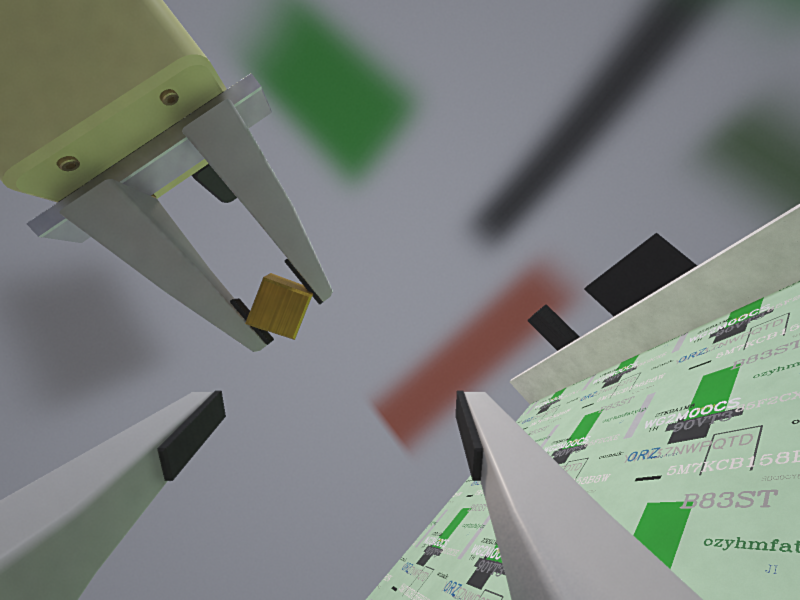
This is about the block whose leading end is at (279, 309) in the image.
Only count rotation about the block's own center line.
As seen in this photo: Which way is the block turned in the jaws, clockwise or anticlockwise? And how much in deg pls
Anticlockwise, 31°
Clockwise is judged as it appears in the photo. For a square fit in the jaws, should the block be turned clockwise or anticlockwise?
Clockwise
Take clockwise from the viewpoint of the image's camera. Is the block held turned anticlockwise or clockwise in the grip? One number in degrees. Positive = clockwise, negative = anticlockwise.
-31
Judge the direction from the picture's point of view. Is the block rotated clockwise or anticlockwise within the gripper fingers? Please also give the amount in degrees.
Anticlockwise, 31°
